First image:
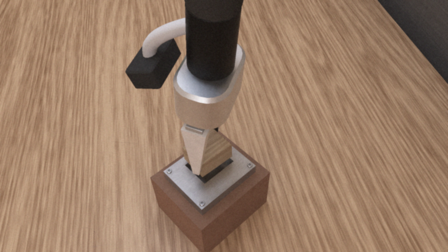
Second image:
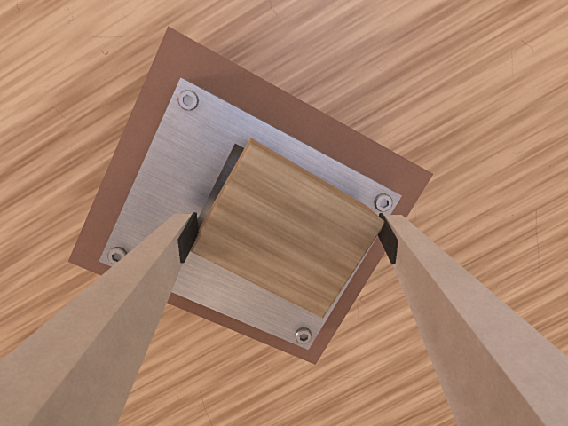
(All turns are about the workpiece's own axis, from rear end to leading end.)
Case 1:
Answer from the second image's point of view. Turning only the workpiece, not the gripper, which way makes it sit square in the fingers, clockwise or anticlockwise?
Anticlockwise
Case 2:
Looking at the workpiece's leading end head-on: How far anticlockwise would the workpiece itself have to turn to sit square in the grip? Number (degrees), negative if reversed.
-31
